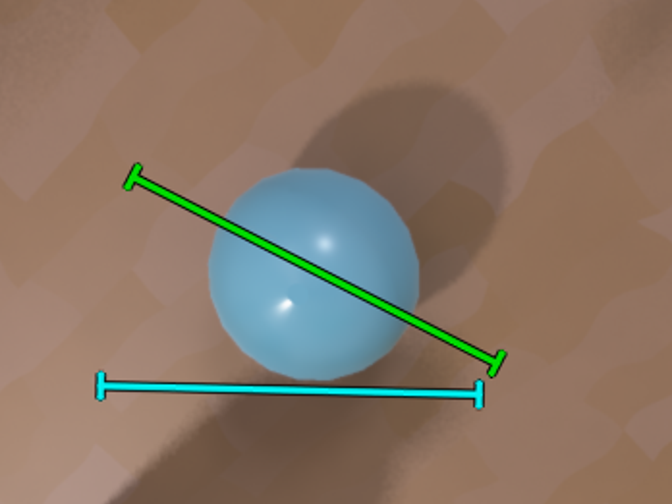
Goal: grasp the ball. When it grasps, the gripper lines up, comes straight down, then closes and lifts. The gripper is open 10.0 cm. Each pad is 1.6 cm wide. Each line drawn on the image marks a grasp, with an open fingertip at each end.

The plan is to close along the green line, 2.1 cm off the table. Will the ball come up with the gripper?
Yes.
